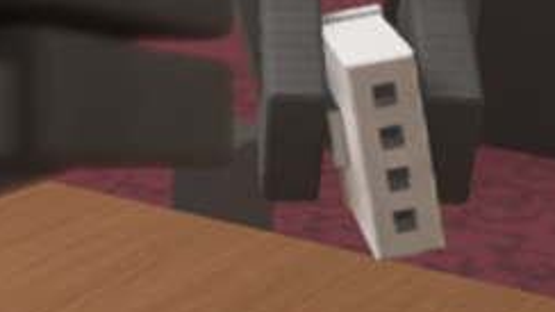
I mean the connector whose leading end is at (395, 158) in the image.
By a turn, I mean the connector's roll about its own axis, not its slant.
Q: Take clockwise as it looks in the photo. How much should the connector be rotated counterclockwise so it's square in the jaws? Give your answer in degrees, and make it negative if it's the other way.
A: -12.0
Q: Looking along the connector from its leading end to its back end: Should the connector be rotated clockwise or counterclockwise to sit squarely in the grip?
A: clockwise
